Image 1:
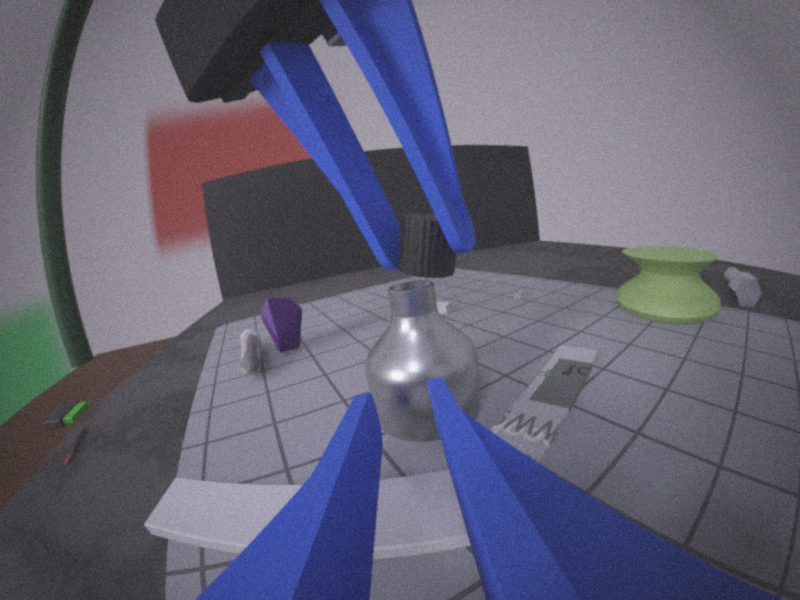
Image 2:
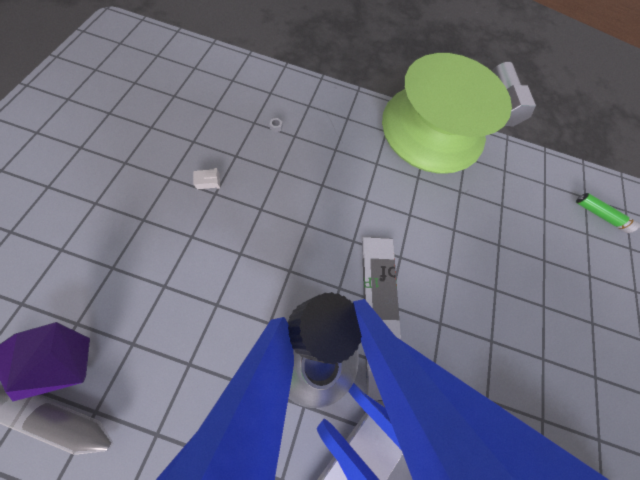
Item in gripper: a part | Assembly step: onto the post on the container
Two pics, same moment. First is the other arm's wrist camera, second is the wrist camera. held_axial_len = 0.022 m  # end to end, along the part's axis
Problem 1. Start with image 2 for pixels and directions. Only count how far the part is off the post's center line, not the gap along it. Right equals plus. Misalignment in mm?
-3.7 mm
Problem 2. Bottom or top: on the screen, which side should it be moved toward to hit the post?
bottom
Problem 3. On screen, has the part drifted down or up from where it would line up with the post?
Up
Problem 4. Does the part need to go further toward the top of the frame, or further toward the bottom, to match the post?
Further toward the bottom
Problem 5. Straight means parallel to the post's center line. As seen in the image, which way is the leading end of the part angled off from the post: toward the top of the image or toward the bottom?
bottom
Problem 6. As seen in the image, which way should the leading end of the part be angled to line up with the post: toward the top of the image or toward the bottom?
top
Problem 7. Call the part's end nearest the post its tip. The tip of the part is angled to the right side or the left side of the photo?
It is angled to the left side.
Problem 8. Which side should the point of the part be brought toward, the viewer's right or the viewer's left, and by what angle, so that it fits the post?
The viewer's right, 13°
